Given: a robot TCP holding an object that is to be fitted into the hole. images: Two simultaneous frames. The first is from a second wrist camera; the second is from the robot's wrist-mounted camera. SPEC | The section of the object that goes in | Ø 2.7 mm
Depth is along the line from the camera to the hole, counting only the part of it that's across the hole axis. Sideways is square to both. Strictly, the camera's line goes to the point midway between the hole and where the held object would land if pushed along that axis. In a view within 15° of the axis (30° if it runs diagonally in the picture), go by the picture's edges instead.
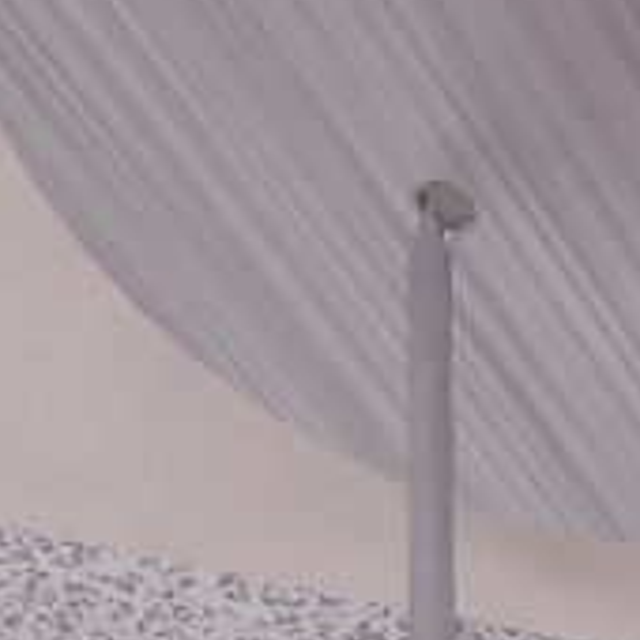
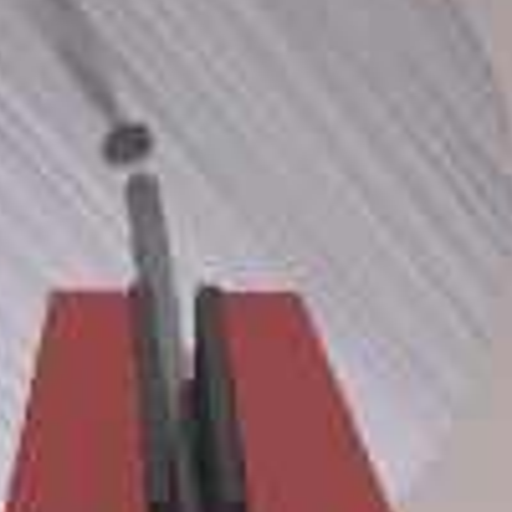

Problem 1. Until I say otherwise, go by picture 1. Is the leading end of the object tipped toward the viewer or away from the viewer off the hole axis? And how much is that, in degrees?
9 degrees toward
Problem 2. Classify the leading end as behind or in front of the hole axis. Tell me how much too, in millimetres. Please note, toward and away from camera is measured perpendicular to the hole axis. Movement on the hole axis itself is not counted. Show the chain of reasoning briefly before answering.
Picture 1: leading end at (429, 204), hole at (443, 211)
Picture 2: leading end at (140, 171), hole at (128, 147)
Let g be the gap along the axis, d the offset away from picture 1's camera, and s the offset to the right in picture 1
s ≈ -1.0 mm
In picture 1 it looks 0.0 mm out along the axis: 0.62 g + 0.78 d = 0.0
In picture 2 it looks 2.1 mm out along the axis: 0.63 g - 0.52 d - 0.57 s = 2.1
Solving: g = 1.5 mm, d = -1.2 mm
=> 1.2 mm in front
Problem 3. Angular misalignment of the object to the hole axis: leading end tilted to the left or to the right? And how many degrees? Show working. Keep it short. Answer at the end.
Leading end at (429, 204)
30 mm back along its center line: (431, 610)
If it were straight, that would be at (278, 514)
The difference has a component of 183.9 px to the right
At about 17.54 px/mm, that's 183.9 / 17.54 = 10.5 mm
Its back end leans asin(10.5 / 30) = 20° that way, so its leading end points to the left
=> 20 degrees left
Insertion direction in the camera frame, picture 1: [0.29, -0.73, 0.62]
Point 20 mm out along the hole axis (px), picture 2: (217, 300)
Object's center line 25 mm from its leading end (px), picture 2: (157, 298)
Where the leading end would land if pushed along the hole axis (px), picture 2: (133, 160)
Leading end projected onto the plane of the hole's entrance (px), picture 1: (436, 191)
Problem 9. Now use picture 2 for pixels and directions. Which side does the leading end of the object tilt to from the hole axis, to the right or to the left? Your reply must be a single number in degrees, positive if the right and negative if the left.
8
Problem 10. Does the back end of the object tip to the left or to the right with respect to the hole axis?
Left
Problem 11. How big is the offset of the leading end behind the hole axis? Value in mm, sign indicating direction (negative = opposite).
1.5
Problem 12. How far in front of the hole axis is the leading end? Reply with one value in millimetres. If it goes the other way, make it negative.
-1.5
